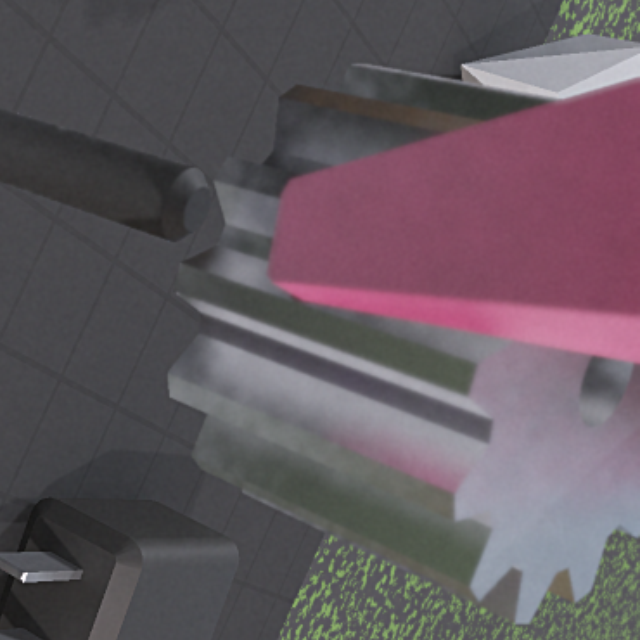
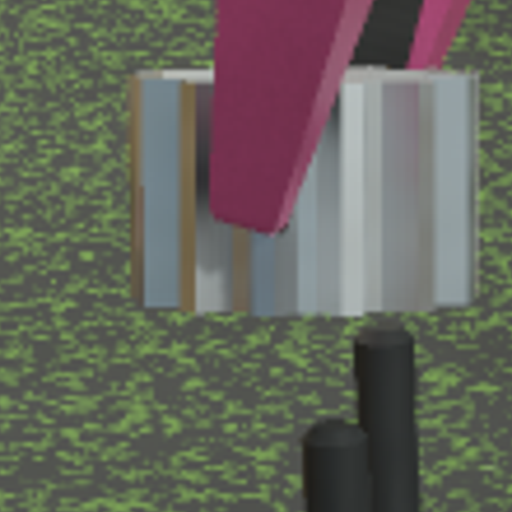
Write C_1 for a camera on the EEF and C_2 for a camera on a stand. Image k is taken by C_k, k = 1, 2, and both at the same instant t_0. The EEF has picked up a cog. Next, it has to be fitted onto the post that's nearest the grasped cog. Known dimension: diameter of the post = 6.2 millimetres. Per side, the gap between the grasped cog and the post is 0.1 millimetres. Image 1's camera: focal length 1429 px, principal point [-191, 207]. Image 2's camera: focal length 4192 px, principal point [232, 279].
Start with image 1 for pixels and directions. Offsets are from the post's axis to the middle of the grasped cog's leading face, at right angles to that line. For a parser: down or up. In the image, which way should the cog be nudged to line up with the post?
up
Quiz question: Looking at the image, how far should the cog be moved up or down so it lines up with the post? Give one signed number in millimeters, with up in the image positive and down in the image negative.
+2.5 mm
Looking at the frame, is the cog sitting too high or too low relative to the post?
Too low
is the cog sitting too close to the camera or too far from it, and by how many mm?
too close to the camera, 1.4 mm
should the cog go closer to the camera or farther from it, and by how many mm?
farther from the camera, 1.4 mm
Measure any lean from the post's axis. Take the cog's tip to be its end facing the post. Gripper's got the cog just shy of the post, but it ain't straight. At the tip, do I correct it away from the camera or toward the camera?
Toward
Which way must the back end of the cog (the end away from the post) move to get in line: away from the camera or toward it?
Away from the camera
